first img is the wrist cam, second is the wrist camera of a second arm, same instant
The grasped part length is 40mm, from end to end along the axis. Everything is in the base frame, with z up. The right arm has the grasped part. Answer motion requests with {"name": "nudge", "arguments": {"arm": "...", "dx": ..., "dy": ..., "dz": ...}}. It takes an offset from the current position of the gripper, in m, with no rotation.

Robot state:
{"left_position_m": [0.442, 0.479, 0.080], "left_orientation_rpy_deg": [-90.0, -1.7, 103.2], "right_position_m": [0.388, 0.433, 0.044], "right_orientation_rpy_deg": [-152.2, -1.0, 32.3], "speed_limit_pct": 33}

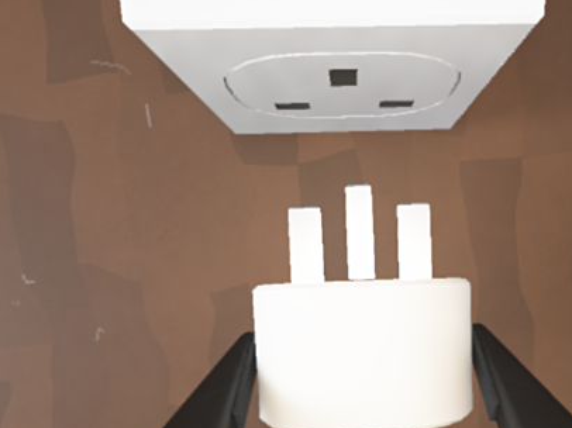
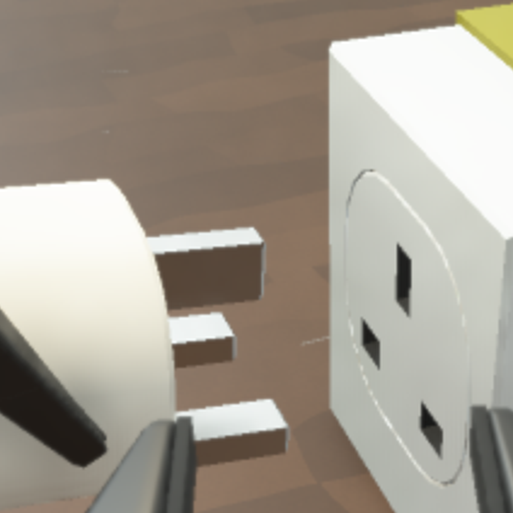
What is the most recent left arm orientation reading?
[-90.0, -1.7, 103.2]
